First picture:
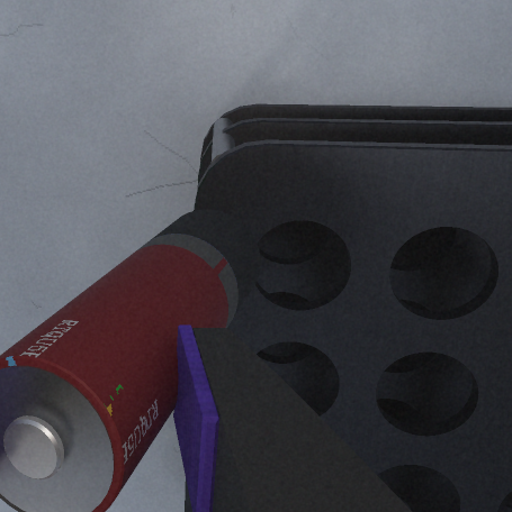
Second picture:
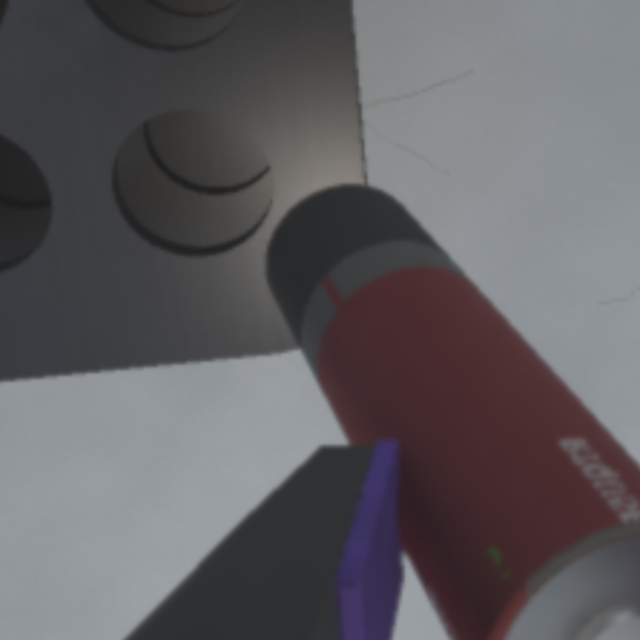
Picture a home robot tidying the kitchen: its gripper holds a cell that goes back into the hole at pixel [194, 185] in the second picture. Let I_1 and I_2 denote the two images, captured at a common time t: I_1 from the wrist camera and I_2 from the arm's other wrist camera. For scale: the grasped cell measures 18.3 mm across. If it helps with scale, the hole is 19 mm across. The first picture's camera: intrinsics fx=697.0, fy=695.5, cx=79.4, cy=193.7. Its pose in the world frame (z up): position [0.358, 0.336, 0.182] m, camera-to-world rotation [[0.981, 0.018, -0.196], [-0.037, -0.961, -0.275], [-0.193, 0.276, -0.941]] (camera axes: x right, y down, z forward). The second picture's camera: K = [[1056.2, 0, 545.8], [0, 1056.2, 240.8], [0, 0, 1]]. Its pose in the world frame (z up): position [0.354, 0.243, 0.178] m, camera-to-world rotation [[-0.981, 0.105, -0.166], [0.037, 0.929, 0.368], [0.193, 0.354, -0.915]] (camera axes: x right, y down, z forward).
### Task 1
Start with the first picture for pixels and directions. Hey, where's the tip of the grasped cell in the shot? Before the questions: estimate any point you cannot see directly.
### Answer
[210, 257]
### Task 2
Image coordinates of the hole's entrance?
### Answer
[300, 266]
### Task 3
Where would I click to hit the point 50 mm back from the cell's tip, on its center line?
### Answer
[98, 378]
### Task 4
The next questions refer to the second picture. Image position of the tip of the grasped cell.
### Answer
[343, 256]
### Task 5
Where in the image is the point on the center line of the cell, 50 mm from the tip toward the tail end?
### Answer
[518, 507]
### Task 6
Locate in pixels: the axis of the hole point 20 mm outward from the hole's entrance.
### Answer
[172, 243]
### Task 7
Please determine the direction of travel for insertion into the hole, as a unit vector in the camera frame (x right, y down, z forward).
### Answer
[-0.19, -0.35, 0.92]
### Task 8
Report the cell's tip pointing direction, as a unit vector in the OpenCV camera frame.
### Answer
[-0.43, -0.38, 0.82]
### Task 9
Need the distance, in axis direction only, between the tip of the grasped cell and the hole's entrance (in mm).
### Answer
13.3 mm
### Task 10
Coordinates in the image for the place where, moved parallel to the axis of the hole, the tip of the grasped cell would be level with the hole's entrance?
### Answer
[341, 218]
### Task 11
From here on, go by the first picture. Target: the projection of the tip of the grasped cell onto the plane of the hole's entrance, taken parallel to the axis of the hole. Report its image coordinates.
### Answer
[211, 233]
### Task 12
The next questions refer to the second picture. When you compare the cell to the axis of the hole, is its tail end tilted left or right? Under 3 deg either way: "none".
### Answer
right
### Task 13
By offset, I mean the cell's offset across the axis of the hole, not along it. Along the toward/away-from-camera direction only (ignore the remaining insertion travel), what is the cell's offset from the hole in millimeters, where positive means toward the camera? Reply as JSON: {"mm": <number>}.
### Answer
{"mm": -1.5}
